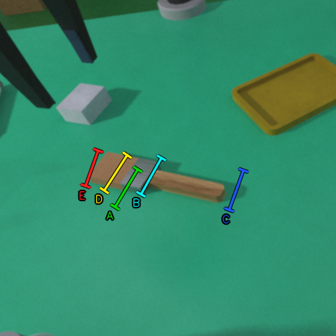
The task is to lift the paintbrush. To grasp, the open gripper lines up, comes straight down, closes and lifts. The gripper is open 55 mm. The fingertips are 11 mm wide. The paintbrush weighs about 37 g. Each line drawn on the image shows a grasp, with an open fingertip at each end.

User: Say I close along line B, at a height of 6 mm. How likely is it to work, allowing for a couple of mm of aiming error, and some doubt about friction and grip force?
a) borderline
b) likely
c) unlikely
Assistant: b
